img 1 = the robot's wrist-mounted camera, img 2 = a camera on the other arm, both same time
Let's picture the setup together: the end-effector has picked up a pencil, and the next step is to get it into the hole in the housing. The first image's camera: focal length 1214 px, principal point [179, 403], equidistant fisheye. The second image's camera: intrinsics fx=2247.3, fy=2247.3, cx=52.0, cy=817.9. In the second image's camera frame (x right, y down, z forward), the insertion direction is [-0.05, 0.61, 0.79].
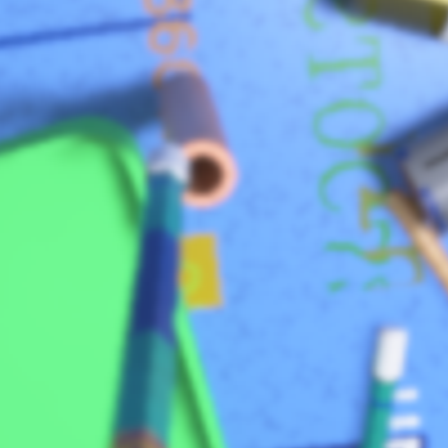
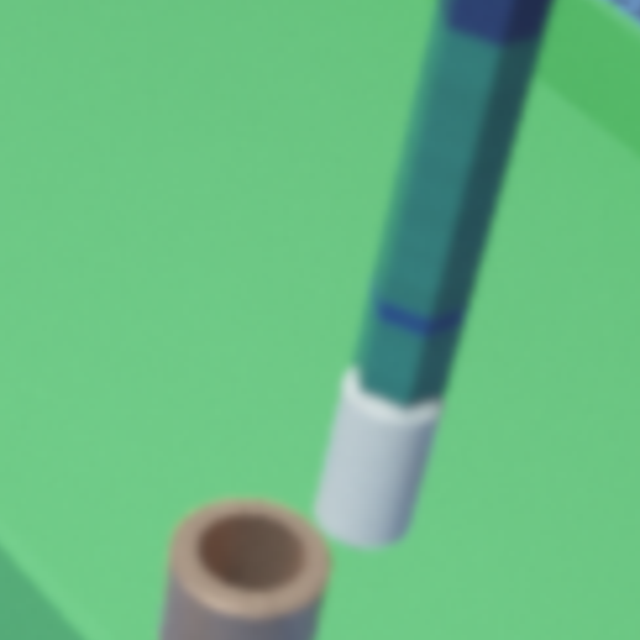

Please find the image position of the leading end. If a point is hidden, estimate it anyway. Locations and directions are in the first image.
[166, 161]
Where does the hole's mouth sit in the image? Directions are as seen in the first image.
[202, 175]
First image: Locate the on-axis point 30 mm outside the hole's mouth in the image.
[212, 222]
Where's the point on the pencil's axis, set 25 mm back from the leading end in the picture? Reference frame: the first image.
[162, 207]
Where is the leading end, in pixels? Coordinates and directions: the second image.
[361, 525]
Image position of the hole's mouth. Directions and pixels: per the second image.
[251, 552]
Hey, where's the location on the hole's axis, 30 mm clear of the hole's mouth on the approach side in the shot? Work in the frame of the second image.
[302, 255]
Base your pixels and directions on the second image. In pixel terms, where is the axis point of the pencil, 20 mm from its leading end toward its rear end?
[414, 316]
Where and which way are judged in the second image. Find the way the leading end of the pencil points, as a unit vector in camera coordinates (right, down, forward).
[-0.09, 0.67, 0.74]
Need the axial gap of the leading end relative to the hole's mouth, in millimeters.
5.2
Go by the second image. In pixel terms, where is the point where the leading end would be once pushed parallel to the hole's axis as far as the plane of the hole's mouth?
[351, 570]
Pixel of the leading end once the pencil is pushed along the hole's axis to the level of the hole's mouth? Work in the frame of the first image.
[166, 154]
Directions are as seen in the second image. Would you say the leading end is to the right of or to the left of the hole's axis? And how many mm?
8.2 mm right
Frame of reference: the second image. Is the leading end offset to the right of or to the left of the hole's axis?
right
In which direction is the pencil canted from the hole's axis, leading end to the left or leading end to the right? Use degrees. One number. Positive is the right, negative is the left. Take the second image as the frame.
-1
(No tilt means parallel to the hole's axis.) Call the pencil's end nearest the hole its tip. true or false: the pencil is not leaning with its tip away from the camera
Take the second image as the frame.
true
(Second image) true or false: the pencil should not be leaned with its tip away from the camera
false
